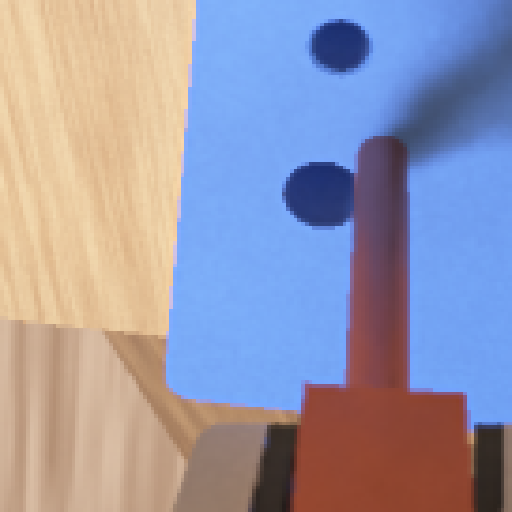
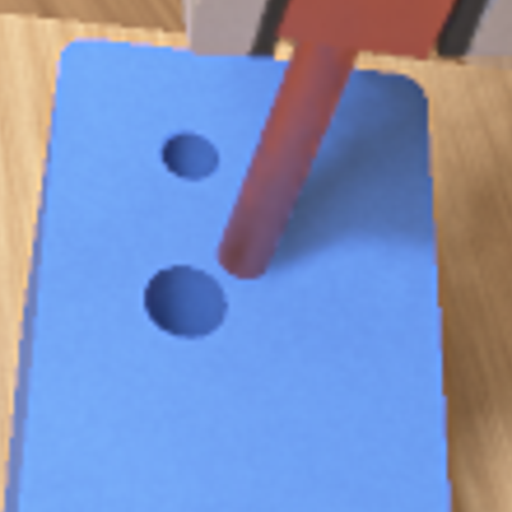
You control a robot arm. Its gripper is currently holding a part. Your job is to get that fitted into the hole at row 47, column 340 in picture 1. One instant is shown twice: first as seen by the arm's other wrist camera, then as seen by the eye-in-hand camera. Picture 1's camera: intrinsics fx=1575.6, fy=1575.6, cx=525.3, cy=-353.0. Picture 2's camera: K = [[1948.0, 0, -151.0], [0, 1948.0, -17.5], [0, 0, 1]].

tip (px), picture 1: [382, 158]
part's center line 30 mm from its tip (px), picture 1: [377, 408]
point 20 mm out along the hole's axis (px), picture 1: [310, 200]
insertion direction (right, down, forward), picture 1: [0.00, -0.32, 0.95]
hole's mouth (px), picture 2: [191, 154]
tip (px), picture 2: [243, 257]
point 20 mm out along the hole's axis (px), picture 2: [224, 19]
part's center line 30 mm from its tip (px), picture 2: [333, 32]
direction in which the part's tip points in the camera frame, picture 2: [-0.08, 0.67, 0.74]
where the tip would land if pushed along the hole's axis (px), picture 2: [242, 259]
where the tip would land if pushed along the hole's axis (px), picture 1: [382, 155]
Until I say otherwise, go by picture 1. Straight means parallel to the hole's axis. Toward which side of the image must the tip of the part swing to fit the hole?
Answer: Right
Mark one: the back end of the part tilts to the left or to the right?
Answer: right
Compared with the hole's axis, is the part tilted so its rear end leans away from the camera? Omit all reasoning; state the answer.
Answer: no
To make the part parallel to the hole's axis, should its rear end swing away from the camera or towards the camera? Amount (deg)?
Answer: away, 4°
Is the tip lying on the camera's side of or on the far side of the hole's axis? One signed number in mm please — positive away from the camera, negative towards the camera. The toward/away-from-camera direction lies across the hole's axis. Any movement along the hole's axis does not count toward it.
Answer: 10.2
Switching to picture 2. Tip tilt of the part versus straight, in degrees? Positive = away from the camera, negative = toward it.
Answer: -5°
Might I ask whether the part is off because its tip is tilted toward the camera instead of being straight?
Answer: Yes
